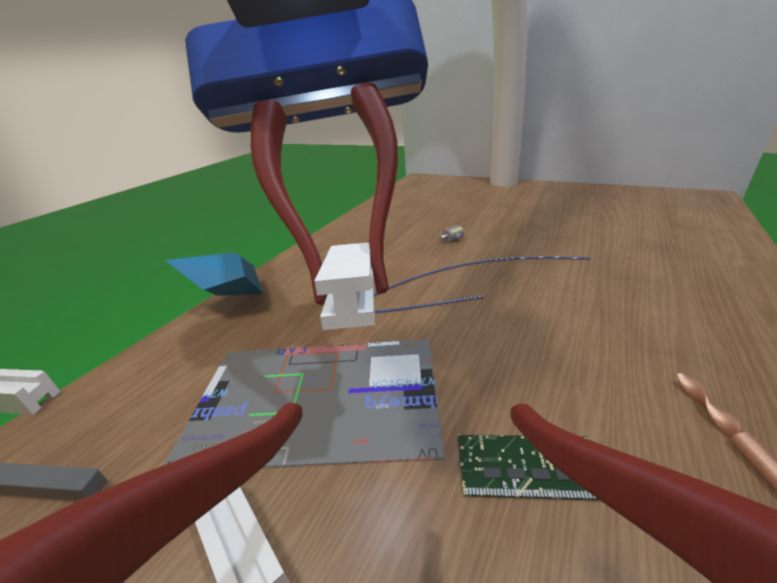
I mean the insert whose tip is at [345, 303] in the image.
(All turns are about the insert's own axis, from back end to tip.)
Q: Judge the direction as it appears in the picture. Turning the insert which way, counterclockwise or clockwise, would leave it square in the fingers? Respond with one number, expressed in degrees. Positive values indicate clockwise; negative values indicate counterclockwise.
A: -5
